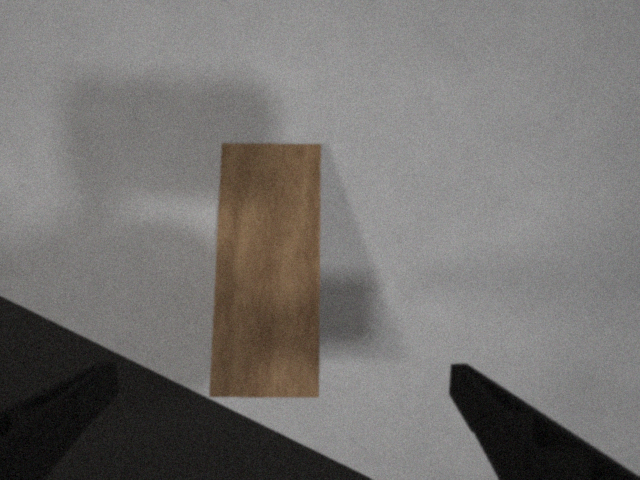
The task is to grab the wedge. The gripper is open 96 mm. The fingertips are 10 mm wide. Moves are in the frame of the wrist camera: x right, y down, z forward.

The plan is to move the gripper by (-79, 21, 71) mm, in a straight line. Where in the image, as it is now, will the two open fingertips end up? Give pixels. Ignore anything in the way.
(23, 370) and (230, 371)

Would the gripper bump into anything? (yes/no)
yes
